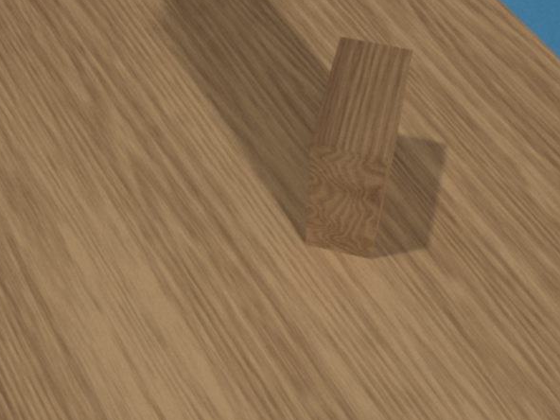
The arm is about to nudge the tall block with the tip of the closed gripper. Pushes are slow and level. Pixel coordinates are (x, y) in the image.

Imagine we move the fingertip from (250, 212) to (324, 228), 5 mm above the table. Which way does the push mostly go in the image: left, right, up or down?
right

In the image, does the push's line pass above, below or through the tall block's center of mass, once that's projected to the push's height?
Below it

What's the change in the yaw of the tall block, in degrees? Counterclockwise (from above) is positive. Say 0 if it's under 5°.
19
